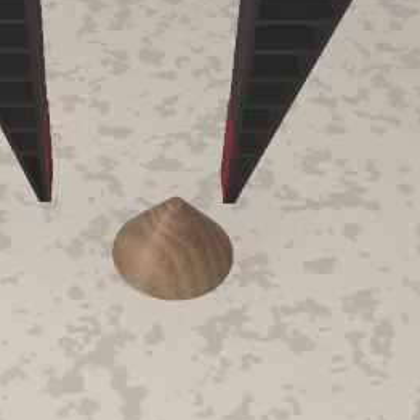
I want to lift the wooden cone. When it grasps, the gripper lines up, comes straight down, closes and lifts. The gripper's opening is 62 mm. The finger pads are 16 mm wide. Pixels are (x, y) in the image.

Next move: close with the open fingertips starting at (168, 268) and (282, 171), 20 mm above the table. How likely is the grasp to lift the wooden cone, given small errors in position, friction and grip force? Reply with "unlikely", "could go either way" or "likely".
unlikely
